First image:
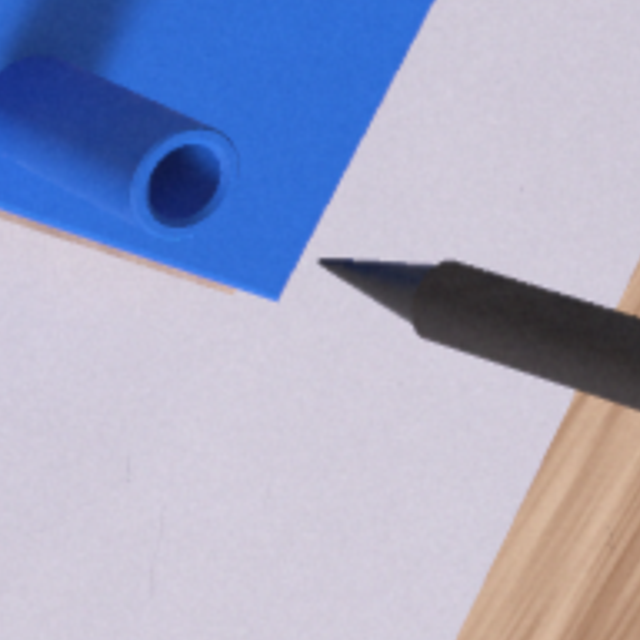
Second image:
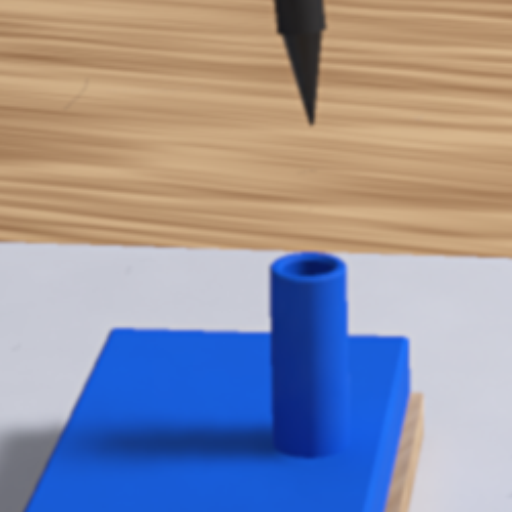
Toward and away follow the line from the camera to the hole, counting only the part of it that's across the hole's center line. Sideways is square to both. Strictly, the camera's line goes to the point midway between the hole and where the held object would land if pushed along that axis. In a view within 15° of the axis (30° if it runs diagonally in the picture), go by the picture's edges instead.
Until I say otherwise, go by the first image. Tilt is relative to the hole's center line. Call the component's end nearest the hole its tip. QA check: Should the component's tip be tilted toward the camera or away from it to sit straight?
The tip should be tilted 7° away from the camera.
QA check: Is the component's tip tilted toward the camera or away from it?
The tip is tilted 7° toward the camera.
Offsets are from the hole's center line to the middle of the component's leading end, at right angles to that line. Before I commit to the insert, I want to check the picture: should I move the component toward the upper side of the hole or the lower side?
Move it toward the upper side in the picture.
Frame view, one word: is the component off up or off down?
down
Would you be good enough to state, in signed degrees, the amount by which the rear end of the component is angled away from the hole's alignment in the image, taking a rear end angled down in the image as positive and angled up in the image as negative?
-7°
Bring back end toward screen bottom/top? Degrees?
Toward screen bottom, 7°
